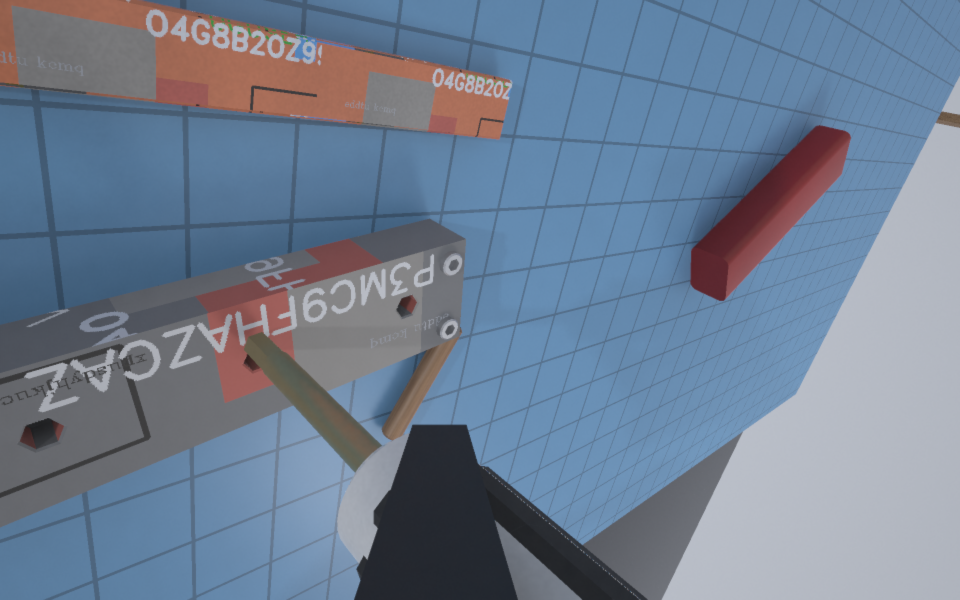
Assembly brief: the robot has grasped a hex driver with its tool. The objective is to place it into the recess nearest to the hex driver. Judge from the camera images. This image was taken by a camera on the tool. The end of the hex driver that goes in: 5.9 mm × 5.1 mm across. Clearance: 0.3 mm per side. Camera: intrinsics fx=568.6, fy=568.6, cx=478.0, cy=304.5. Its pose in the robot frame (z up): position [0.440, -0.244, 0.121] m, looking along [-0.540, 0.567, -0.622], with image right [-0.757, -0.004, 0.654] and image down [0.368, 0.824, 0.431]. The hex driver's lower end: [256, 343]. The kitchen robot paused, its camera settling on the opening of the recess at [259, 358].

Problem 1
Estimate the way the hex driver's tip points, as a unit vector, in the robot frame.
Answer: [0.01, 0.07, -1.00]

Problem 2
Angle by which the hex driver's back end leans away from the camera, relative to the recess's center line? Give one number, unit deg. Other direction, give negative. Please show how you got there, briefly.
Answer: If it were straight, the hex driver would be seen about 38° from end-on
It's seen about 35° from end-on
Its back end leans 38 - 35 = 3° nearer to the camera, so its tip points further from the camera
So: -3

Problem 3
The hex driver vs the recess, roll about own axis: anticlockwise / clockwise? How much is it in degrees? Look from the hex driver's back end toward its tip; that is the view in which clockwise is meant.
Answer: Anticlockwise, 2°

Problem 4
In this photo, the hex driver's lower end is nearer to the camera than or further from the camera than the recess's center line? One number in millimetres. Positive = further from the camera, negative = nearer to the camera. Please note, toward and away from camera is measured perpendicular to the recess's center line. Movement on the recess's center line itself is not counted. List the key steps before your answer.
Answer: Tip at [256, 343], recess at [259, 358]
Gap along the axis ≈ 2.4 mm
Pushed straight in, it lands at [252, 338]
Its miss has a component of 20.3 px nearer to the camera
Scale that way ≈ 3.65 px/mm
Offset = 20.3 / 3.65 = 5.6 mm
So: -5.6

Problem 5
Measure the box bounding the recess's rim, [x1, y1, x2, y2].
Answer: [244, 346, 273, 371]

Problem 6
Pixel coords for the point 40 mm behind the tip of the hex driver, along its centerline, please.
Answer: [353, 443]

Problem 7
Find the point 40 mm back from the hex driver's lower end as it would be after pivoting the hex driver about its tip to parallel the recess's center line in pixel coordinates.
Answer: [354, 455]

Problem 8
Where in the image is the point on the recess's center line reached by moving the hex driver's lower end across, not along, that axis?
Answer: [263, 364]
